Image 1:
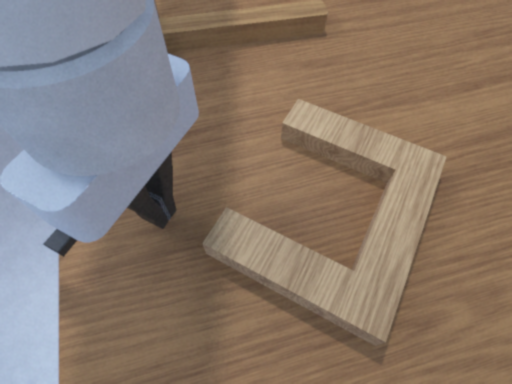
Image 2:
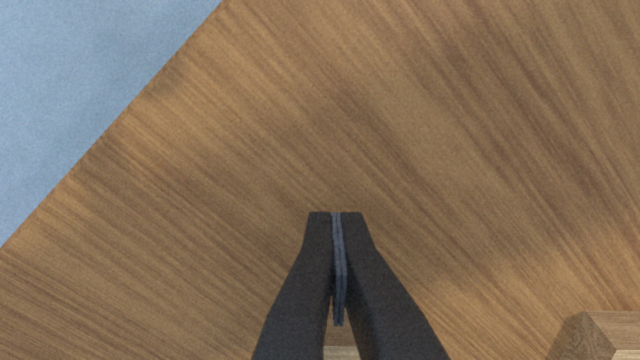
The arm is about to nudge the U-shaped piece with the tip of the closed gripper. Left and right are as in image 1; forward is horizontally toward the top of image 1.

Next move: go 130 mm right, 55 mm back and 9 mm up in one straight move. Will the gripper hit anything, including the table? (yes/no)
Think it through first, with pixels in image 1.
Path of the gripper's tip: (158, 213) to (366, 292)
Height above the table: 9 mm to 18 mm
After 33 mm, a finger hits the U-shaped piece at (204, 242).
Answer: yes
